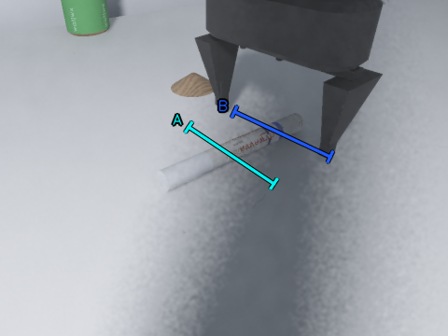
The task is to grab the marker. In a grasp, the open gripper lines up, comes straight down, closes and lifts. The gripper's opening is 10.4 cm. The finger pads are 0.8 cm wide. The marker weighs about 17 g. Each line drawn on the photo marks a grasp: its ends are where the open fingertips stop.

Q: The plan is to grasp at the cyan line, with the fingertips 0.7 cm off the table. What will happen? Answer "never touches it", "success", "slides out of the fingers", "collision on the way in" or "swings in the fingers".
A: success
